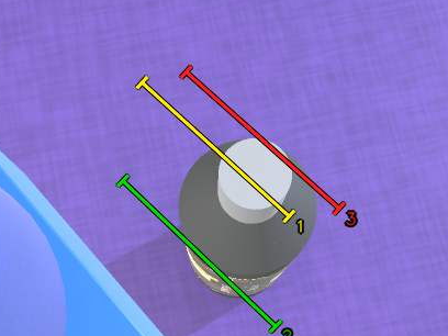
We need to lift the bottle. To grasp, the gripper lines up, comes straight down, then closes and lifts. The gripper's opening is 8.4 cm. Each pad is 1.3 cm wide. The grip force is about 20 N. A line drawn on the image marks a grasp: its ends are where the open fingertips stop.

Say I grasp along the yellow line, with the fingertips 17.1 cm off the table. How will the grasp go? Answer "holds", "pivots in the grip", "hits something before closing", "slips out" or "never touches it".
holds
